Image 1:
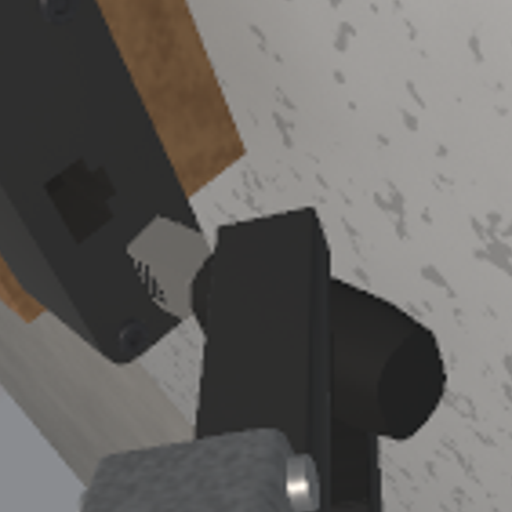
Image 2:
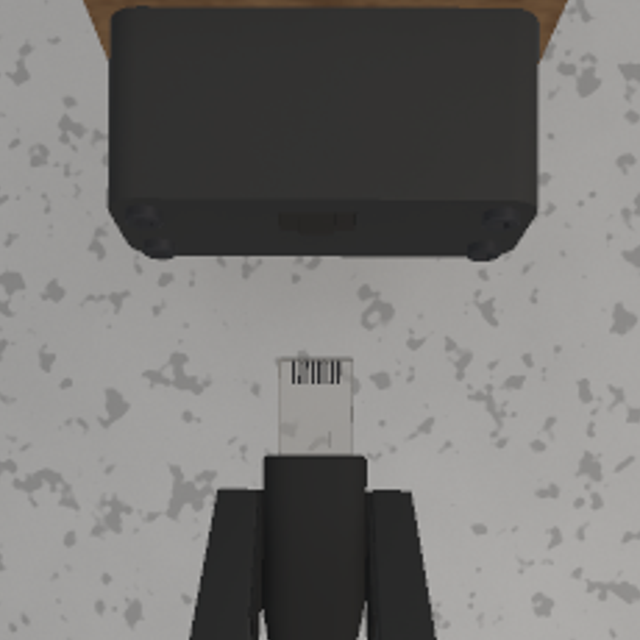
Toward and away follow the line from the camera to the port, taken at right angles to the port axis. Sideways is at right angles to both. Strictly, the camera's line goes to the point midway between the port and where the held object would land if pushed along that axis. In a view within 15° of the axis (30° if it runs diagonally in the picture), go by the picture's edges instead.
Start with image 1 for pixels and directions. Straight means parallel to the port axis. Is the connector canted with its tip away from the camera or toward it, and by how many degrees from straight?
Tip toward the camera, 3°
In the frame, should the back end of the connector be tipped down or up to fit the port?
down
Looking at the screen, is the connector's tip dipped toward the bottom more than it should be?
Yes
